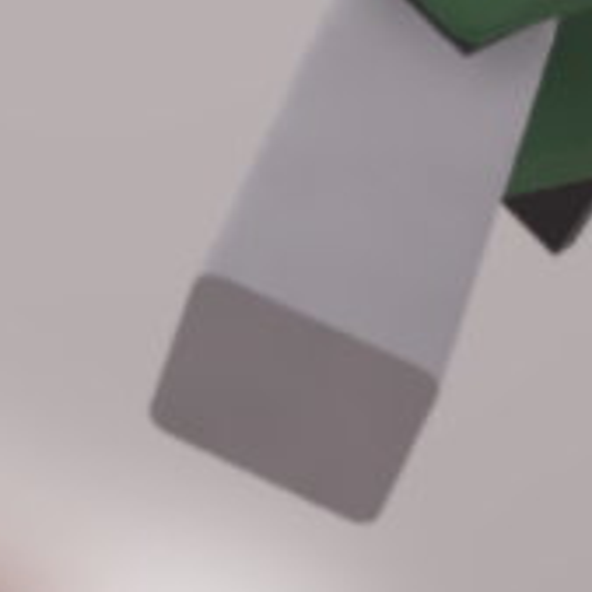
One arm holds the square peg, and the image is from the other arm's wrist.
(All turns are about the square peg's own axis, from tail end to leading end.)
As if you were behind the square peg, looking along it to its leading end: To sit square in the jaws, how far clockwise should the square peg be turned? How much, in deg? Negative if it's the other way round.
-5

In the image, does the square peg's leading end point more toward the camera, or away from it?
Toward
